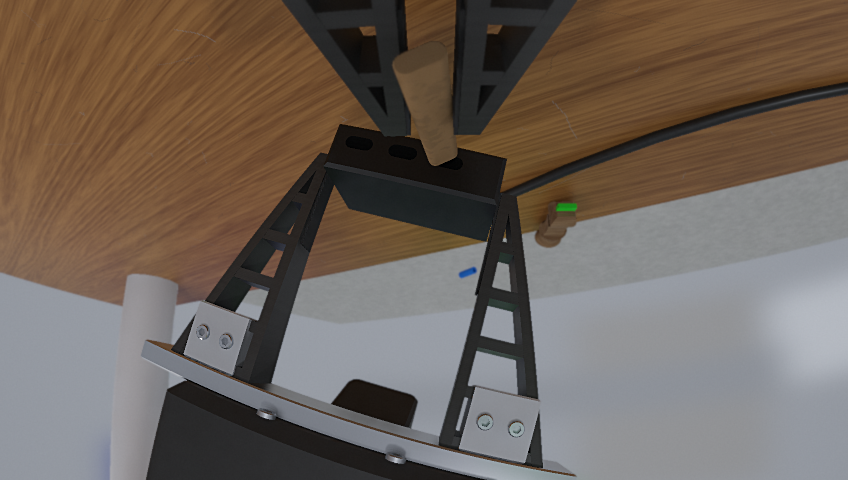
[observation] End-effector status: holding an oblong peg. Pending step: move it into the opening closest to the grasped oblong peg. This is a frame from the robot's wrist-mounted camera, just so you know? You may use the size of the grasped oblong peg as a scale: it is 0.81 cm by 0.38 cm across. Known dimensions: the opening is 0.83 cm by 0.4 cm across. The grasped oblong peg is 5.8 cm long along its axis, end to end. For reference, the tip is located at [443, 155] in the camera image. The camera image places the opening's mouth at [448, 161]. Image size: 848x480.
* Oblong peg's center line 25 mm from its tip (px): [436, 127]
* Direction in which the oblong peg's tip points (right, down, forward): [0.09, 0.06, 0.99]
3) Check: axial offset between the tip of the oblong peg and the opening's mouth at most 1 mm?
No
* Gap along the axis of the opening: 6 mm
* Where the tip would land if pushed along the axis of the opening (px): [443, 165]
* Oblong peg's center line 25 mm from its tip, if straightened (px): [441, 103]
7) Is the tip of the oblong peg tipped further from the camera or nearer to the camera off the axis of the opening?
Further
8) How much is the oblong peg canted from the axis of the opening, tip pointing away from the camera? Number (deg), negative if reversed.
13
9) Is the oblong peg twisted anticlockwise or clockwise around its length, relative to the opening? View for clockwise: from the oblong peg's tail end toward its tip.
Anticlockwise
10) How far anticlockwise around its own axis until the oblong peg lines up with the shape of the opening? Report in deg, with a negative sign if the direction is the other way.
-38
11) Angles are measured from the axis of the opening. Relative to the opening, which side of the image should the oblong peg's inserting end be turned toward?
Left
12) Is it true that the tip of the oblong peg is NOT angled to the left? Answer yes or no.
yes
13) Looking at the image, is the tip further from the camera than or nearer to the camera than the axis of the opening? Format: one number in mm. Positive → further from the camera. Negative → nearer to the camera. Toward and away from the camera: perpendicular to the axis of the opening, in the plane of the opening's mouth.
-1
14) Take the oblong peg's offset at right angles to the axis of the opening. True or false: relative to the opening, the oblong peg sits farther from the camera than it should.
False
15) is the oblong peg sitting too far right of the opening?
no
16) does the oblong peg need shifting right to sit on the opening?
yes
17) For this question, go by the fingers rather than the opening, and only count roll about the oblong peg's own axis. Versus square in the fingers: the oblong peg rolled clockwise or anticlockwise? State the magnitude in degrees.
23 degrees anticlockwise
